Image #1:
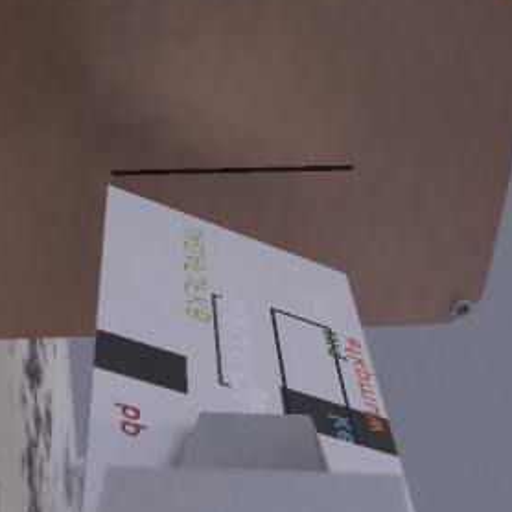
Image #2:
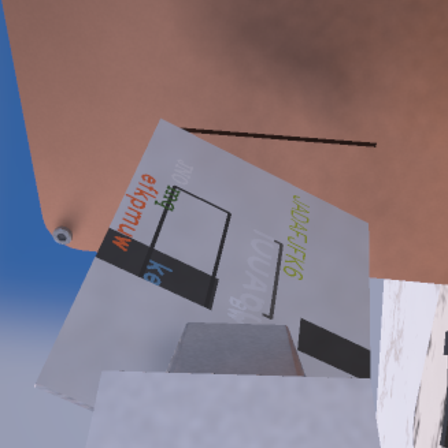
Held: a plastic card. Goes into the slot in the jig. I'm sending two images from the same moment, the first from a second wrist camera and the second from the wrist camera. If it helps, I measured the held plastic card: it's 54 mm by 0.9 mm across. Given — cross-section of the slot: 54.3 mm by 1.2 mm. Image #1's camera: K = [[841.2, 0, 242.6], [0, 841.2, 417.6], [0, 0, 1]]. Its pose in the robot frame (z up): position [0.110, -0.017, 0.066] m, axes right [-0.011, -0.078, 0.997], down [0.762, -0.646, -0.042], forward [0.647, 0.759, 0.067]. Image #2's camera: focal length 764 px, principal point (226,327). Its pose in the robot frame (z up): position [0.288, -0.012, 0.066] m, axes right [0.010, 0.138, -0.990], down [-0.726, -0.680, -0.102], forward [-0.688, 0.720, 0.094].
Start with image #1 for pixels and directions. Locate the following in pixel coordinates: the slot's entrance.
(232,170)
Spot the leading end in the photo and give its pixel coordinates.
(232,233)
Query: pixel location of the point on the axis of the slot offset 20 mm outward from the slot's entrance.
(239,211)
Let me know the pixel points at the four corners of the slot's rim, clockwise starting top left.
(115,170), (348,165), (347,170), (116,175)
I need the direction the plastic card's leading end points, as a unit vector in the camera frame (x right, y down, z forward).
[-0.08, -0.69, 0.72]
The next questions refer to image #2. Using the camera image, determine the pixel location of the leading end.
(266,173)
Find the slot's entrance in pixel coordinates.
(268,136)
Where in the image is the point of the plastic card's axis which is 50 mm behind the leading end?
(240,306)
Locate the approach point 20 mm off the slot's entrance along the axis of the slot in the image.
(260,178)
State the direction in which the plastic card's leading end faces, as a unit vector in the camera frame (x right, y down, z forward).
[0.14, -0.64, 0.76]
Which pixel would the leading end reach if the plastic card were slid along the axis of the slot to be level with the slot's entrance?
(275,125)
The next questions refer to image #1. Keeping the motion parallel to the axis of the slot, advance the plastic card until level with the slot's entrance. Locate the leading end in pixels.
(225,184)
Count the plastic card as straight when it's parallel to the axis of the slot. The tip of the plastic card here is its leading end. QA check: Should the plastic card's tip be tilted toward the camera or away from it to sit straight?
The tip should be tilted 3° away from the camera.
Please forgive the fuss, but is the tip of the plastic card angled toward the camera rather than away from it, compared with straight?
Yes
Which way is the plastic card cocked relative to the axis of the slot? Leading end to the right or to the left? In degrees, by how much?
right, 1 degree
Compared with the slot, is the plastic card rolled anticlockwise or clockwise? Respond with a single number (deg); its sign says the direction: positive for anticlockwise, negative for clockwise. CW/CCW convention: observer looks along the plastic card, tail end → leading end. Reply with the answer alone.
-25
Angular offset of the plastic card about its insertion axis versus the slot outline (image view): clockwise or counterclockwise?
clockwise
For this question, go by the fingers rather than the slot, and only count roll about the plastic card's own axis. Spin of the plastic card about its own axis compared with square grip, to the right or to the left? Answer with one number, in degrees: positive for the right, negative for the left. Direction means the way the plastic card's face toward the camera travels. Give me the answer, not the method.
25
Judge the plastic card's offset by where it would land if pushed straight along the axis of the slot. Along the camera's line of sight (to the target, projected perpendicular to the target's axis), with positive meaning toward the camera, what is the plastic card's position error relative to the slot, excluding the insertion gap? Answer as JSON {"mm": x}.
{"mm": -3.1}
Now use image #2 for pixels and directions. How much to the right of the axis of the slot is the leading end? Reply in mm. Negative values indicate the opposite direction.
1.2
